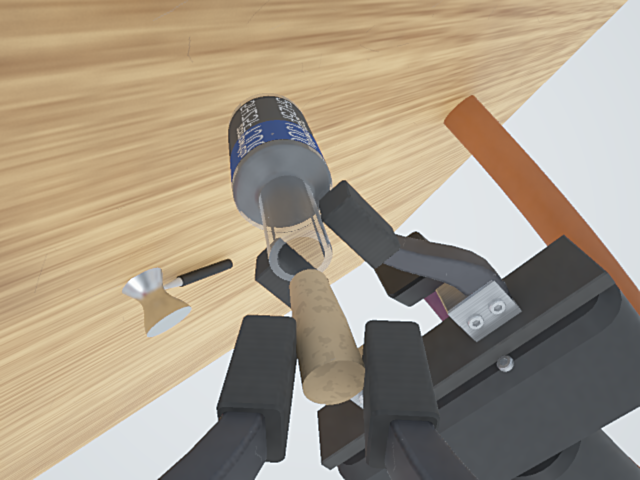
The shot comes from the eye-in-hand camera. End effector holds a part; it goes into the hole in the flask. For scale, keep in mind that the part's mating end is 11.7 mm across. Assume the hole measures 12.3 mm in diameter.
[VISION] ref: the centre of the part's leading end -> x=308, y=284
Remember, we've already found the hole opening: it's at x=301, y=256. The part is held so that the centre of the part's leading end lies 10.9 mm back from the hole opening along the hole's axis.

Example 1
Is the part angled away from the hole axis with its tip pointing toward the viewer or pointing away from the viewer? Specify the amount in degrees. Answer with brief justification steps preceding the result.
If it were straight, the part would be seen about 41° from end-on
It's seen about 41° from end-on
Its tail end leans 41 - 41 = 0°
Answer: 0°

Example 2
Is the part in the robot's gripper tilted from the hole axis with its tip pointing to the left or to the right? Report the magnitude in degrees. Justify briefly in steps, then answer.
Tip at x=308, y=284
20 mm back along its center line: x=326, y=349
If it were straight, that would be at x=326, y=349
The difference has a component of 0.1 px to the right
At about 5.04 px/mm, that's 0.1 / 5.04 = 0.0 mm
Its tail end leans asin(0.0 / 20) = 0° that way
Answer: 0°

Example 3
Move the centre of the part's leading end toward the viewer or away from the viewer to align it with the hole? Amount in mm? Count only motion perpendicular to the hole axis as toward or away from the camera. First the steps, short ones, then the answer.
Tip at x=308, y=284, hole at x=301, y=256
Gap along the axis ≈ 10.9 mm
Pushed straight in, it lands at x=301, y=256
Its miss has a component of 0.0 px away from the viewer
Scale that way ≈ 3.12 px/mm
Offset = 0.0 / 3.12 = 0.0 mm
Answer: 0.0 mm
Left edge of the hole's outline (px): x=277, y=263
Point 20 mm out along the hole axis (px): x=315, y=311
